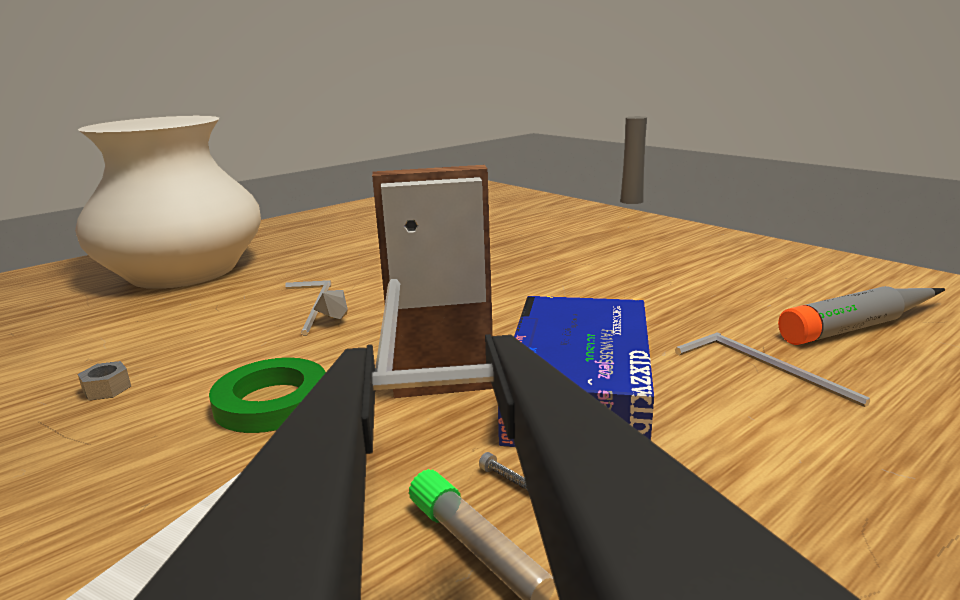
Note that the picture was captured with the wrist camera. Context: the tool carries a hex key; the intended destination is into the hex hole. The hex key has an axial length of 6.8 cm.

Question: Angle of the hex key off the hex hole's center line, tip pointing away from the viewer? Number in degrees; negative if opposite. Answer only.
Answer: 3
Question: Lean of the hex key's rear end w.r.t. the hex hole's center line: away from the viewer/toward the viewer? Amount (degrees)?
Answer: 3° toward
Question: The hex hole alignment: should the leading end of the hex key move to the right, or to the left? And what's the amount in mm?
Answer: 6.7 mm right
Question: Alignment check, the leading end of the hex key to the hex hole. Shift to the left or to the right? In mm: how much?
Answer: 6.7 mm right
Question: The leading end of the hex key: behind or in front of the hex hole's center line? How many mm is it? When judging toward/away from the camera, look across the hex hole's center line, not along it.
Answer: 10.7 mm behind
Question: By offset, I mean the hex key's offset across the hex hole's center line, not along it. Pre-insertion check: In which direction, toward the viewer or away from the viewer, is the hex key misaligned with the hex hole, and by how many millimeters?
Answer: Away from the viewer, 10.7 mm
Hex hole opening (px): (411, 226)
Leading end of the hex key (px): (394, 283)
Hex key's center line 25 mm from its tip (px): (390, 312)
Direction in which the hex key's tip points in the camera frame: [-0.08, -0.33, 0.94]
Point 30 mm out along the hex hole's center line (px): (414, 252)
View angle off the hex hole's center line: 15°
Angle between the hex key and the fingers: 3°
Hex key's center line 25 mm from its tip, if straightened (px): (394, 315)
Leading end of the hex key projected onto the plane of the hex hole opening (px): (393, 257)
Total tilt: 3°
